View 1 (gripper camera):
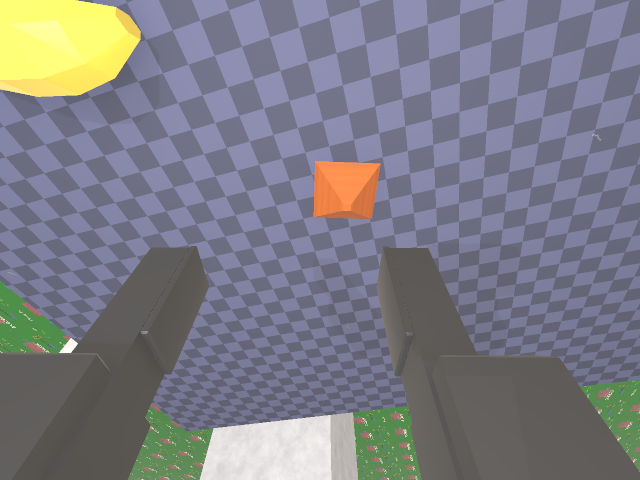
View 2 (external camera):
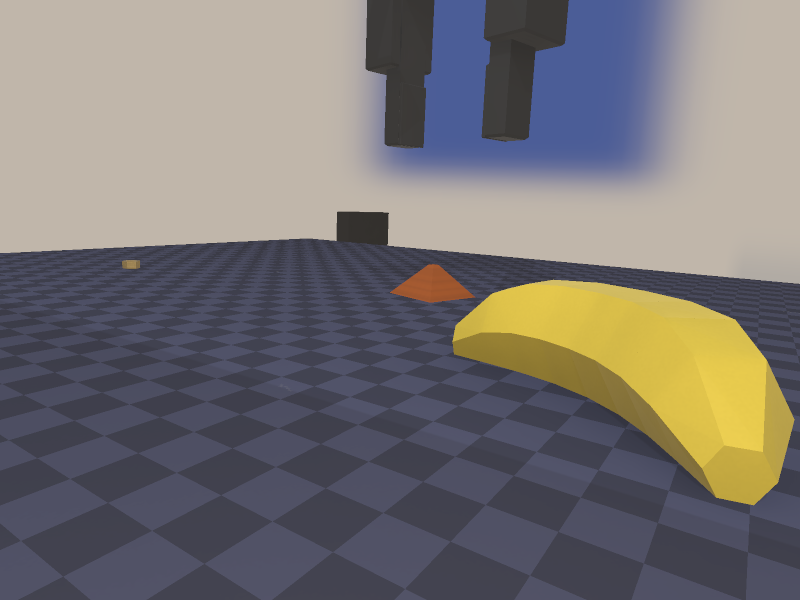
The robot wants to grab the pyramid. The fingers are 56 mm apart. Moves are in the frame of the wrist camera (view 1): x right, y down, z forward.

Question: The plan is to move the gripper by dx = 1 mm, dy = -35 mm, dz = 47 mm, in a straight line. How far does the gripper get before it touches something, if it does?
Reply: All the way

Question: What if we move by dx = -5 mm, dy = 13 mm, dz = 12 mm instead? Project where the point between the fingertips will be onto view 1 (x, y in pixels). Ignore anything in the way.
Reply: (280, 300)

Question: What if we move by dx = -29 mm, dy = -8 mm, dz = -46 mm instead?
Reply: (88, 241)

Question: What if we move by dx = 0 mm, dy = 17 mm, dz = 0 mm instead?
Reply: (291, 320)
